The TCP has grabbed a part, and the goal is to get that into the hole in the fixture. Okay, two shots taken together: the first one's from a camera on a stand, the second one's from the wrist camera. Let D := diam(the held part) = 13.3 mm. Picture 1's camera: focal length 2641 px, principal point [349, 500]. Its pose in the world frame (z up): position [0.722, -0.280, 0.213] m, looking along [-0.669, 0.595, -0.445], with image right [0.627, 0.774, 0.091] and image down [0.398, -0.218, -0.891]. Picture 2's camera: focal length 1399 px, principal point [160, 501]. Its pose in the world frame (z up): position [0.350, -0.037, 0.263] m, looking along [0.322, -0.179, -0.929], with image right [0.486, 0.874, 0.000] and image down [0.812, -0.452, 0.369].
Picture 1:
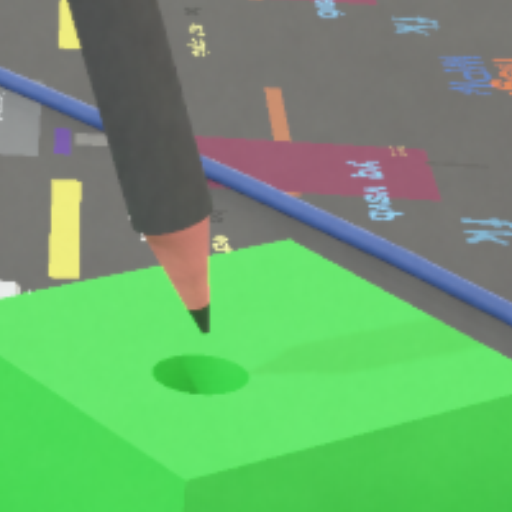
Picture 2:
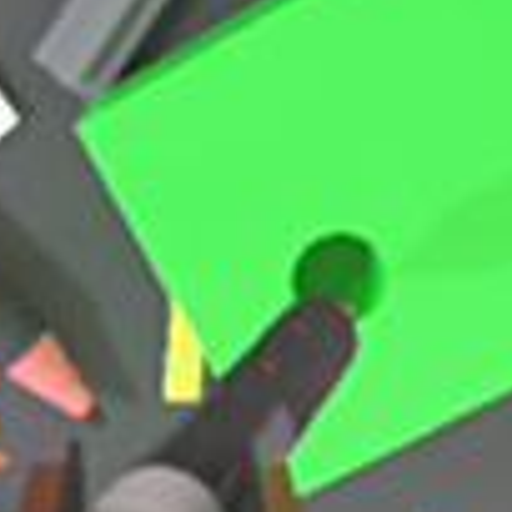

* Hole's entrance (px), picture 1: [200, 374]
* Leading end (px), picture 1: [205, 332]
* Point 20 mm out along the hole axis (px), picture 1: [208, 260]
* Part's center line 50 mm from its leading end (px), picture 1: [125, 46]
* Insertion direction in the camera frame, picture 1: [-0.09, 0.89, 0.45]
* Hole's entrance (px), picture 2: [338, 280]
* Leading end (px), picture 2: [344, 304]
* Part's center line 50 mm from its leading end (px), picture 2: [266, 400]
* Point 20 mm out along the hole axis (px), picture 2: [354, 309]
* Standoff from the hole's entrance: 0.0084 m
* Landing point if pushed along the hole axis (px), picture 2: [338, 292]
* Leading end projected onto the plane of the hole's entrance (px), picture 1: [202, 379]

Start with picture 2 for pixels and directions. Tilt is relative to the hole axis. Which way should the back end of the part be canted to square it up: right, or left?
It should be canted right.

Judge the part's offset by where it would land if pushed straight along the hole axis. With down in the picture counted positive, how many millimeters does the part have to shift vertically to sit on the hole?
-2.1 mm
